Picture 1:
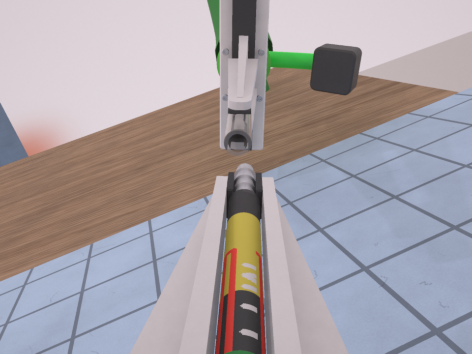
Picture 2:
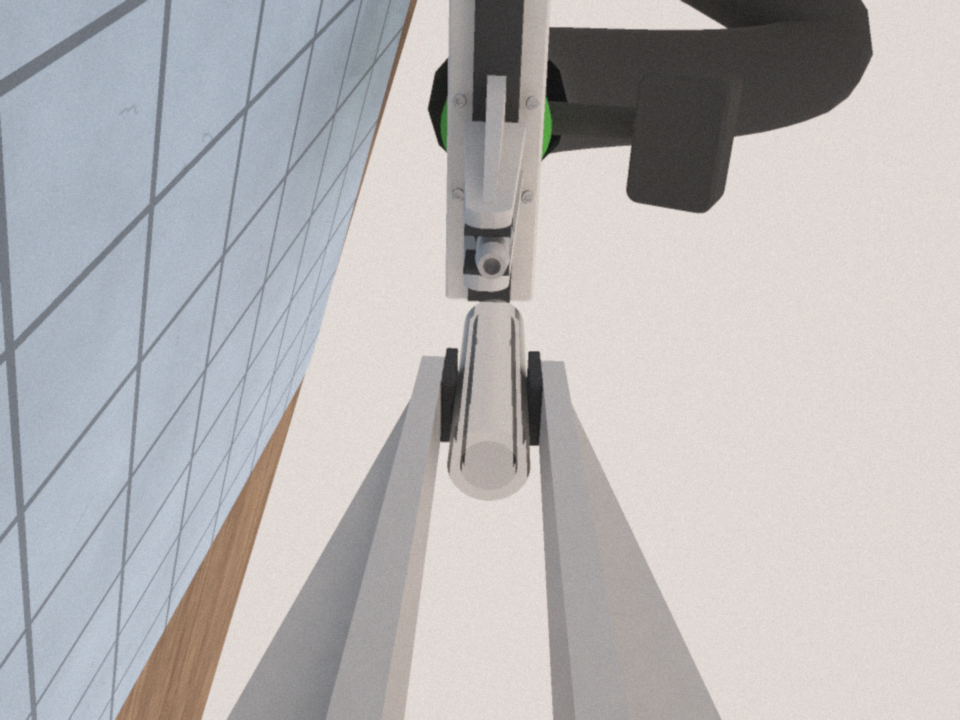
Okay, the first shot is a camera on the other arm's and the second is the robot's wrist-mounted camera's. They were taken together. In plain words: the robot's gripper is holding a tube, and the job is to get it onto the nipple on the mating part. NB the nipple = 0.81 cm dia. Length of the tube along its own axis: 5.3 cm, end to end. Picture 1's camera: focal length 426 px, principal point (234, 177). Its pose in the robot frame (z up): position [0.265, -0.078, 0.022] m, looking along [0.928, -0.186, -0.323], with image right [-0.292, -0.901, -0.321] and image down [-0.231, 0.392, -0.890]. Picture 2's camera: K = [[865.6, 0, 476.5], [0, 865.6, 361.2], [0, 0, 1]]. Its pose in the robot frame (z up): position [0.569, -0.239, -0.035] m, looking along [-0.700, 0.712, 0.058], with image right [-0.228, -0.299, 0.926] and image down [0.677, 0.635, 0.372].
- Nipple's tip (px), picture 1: (245, 170)
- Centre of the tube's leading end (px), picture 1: (237, 143)
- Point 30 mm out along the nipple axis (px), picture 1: (245, 143)
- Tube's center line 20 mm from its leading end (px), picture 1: (238, 128)
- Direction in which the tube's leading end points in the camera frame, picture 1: [-0.03, 0.42, -0.90]
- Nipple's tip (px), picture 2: (491, 266)
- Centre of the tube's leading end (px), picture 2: (494, 327)
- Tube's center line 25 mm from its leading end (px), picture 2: (491, 382)
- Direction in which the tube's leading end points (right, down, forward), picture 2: [0.03, -0.43, 0.90]
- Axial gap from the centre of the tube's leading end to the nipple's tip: 2.72 cm
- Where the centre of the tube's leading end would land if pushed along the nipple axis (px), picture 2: (495, 281)
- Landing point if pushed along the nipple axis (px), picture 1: (235, 168)

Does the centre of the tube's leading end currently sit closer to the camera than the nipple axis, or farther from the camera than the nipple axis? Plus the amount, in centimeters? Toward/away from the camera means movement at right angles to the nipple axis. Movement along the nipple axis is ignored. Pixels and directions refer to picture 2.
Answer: 0.35 cm farther

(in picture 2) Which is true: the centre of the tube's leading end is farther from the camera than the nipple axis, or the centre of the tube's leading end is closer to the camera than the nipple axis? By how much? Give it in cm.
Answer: 0.35 cm farther

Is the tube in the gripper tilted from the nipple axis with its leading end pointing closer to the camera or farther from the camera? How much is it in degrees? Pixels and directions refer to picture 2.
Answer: 0°
